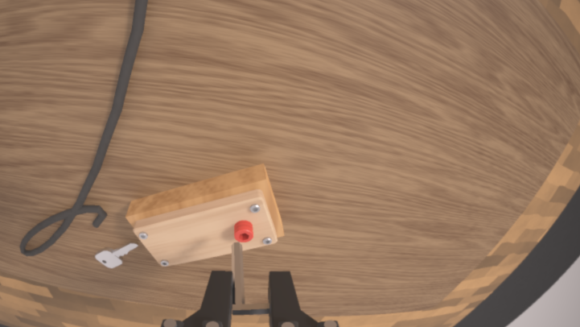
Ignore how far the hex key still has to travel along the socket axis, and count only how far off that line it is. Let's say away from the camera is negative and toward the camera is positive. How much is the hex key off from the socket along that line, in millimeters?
+5.2 mm
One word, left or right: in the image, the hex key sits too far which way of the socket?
left
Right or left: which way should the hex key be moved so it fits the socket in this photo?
right
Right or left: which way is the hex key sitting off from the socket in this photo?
left
